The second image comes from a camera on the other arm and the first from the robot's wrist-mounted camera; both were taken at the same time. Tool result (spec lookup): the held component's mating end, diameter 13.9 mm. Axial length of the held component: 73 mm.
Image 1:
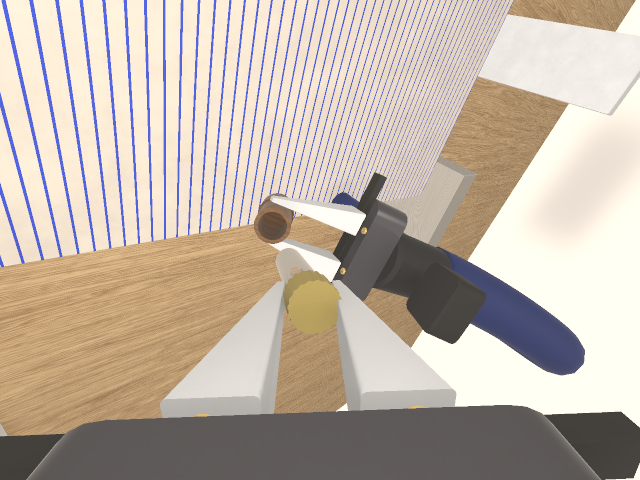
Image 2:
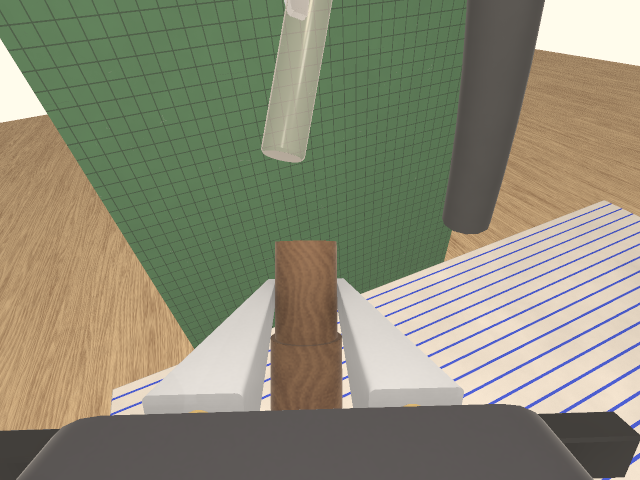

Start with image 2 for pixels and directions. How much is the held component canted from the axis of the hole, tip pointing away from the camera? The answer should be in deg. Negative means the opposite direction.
4
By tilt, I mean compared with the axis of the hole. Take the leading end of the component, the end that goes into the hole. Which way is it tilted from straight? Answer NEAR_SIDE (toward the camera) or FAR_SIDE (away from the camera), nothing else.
FAR_SIDE
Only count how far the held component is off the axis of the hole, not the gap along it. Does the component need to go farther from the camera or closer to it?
Farther from the camera, by 14.3 mm.
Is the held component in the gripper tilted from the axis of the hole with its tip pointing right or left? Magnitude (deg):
10 deg left
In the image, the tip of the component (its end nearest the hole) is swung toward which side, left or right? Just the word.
left
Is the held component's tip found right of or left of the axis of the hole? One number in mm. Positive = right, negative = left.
-7.7
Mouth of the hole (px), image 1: [272, 226]
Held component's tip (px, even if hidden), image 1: [288, 260]
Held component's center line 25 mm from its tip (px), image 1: [294, 271]
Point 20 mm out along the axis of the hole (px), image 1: [269, 234]
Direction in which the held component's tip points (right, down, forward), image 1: [-0.21, -0.13, 0.97]
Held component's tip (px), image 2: [282, 156]
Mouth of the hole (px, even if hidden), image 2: [305, 241]
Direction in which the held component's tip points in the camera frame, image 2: [-0.17, 0.98, 0.01]
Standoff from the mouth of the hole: 26.5 mm
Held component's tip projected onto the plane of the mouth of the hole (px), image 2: [282, 240]
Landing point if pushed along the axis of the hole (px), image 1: [289, 246]
